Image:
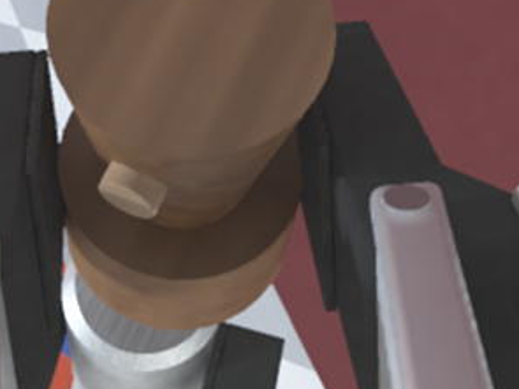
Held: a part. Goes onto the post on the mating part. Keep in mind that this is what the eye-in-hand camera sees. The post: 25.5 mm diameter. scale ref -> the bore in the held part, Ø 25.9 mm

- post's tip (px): (143, 285)
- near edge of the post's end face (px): (140, 354)
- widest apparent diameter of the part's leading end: 224 px
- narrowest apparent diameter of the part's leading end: 211 px
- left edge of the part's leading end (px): (65, 214)
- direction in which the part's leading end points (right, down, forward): [0.02, 0.52, 0.85]
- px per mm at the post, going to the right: 6.4
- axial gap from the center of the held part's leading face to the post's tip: 26.6 mm
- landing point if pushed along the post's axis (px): (172, 282)
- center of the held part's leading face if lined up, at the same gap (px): (144, 223)
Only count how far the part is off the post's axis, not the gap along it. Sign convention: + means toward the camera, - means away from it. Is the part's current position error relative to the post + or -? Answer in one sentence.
The error is -.
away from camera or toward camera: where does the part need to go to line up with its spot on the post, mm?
toward camera, 0.6 mm
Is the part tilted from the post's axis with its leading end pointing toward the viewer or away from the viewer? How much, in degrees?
0 degrees
